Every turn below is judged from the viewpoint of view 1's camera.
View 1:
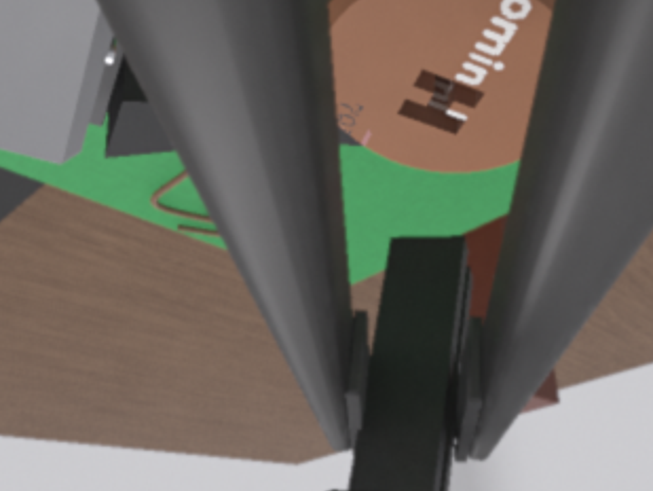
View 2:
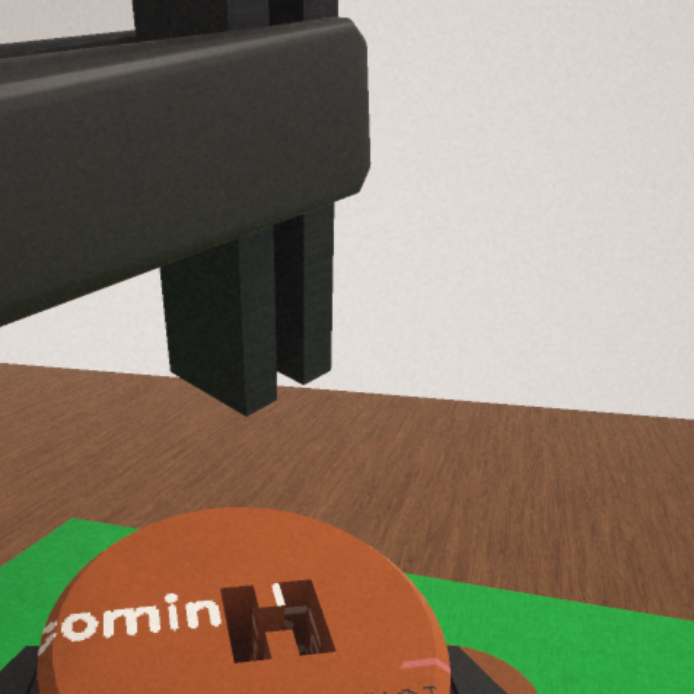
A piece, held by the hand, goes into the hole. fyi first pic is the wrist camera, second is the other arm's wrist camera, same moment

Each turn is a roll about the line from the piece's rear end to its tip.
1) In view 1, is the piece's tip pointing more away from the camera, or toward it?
away
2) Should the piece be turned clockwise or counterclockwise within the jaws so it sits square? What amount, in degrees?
clockwise, 12°
